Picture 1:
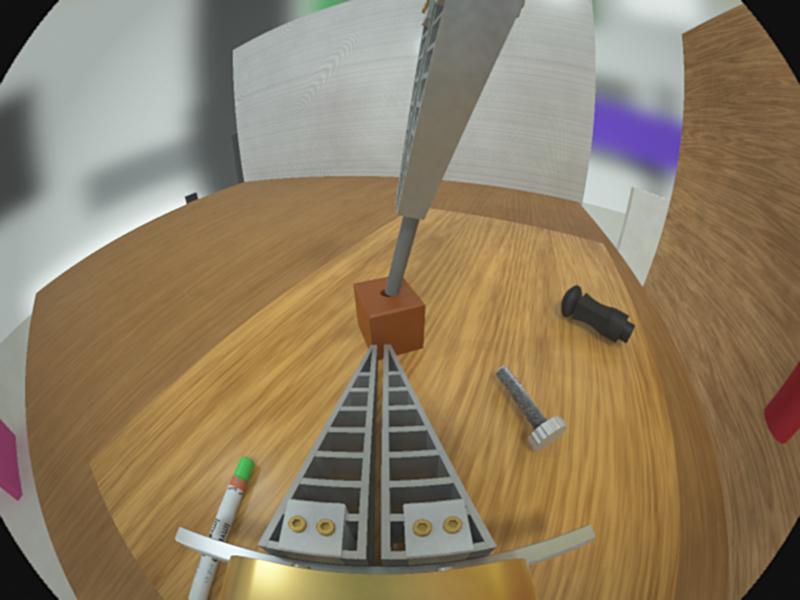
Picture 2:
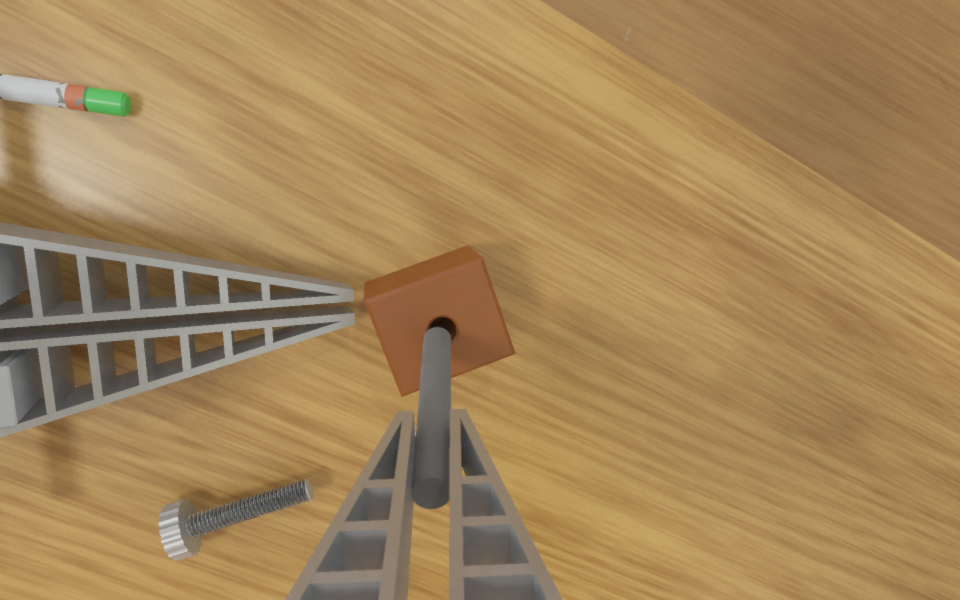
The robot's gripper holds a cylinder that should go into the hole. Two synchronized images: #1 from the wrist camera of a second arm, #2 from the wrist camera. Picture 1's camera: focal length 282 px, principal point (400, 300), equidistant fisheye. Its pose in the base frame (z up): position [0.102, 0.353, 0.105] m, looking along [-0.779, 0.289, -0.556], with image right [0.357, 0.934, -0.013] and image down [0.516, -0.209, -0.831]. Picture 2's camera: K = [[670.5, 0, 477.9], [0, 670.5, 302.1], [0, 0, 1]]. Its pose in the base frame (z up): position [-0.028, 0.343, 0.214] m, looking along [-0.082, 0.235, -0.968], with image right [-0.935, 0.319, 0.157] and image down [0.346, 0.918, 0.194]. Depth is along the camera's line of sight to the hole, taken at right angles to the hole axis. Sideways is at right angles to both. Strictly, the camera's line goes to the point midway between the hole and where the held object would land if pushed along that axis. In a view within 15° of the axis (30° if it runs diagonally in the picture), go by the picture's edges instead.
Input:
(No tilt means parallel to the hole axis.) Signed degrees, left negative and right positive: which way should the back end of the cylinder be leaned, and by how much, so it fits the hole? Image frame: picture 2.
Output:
+11°
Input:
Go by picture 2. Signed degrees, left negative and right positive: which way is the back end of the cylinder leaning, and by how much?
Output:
-11°
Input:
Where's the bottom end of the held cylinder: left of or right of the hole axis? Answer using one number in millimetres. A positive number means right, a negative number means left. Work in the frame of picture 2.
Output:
-2
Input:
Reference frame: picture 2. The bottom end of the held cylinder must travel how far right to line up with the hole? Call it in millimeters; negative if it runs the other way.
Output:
2
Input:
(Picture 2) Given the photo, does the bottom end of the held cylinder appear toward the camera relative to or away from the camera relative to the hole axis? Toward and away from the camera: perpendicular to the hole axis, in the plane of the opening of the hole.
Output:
Away
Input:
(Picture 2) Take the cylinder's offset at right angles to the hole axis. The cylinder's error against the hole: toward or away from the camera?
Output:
Away
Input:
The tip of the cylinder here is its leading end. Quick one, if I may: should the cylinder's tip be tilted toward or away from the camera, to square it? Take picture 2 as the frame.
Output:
Away
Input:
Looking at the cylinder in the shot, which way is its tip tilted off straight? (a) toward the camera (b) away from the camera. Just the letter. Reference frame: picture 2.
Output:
a
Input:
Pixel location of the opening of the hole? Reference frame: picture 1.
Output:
(388, 292)
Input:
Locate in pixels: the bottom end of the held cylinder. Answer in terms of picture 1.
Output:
(391, 291)
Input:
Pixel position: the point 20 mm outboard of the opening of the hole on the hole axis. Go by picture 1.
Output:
(386, 261)
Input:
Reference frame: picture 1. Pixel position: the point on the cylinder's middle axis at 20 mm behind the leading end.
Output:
(399, 263)
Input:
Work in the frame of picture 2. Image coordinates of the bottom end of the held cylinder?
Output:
(437, 339)
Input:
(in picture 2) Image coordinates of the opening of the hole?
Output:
(442, 331)
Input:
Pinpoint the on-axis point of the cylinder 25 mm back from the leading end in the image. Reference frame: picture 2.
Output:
(435, 382)
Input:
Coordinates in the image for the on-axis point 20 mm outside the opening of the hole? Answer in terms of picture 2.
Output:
(450, 348)
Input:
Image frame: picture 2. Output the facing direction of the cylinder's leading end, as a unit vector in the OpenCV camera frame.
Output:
[-0.04, -0.41, 0.91]
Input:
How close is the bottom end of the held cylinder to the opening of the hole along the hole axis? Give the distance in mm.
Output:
1 mm
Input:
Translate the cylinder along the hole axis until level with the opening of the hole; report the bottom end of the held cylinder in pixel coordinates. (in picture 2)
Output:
(436, 338)
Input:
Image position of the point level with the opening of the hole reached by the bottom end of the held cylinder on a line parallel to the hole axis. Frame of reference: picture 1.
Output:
(392, 293)
